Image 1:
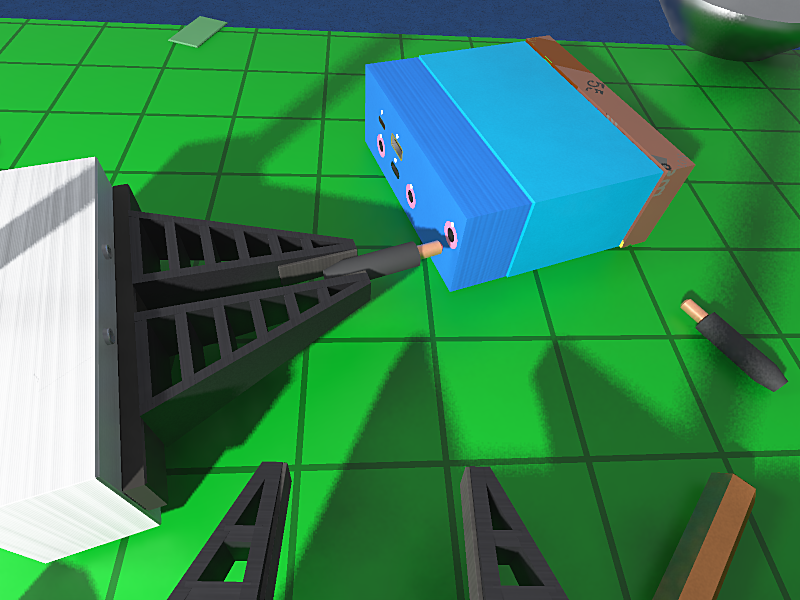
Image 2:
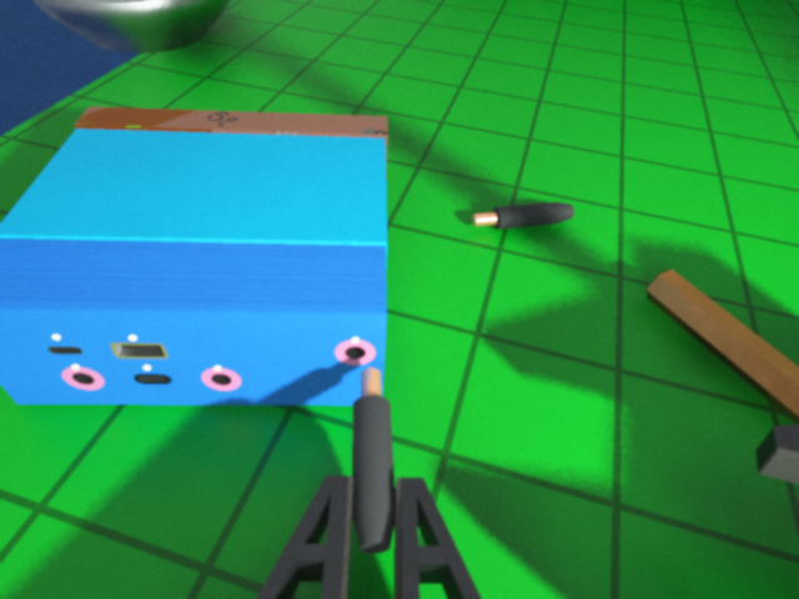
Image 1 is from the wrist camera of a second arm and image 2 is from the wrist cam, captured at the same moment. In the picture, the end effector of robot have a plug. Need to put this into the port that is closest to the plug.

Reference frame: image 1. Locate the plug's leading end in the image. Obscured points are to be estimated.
(440, 246)
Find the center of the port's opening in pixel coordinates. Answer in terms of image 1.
(450, 235)
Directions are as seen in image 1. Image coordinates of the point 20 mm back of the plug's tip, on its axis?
(393, 259)
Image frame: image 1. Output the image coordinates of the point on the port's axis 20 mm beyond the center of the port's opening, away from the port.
(404, 246)
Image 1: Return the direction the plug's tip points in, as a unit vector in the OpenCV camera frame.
[0.92, -0.28, 0.29]
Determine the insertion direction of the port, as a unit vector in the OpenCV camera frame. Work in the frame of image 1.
[0.93, -0.26, 0.27]
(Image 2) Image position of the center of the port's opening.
(355, 352)
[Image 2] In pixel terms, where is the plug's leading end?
(370, 371)
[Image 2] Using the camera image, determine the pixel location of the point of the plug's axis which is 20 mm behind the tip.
(372, 436)
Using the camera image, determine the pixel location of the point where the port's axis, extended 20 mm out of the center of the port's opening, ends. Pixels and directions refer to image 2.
(353, 413)
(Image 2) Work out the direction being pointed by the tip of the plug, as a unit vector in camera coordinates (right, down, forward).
[-0.06, -0.72, 0.70]
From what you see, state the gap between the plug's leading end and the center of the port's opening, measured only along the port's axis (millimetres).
6 mm
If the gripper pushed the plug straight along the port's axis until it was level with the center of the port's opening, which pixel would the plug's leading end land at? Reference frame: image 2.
(370, 353)
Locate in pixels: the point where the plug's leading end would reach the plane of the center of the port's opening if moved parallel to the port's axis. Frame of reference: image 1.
(455, 242)
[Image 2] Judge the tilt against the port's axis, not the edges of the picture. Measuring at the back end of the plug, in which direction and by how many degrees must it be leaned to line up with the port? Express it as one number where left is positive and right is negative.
+2°
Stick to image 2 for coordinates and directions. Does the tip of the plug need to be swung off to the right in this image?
Yes.
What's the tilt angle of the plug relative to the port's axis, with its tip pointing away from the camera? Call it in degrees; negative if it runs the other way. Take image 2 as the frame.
0
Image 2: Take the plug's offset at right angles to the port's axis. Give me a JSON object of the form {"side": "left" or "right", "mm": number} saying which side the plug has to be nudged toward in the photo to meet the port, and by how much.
{"side": "left", "mm": 4}
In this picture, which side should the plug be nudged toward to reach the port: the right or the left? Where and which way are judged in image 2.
It should be nudged toward the left.
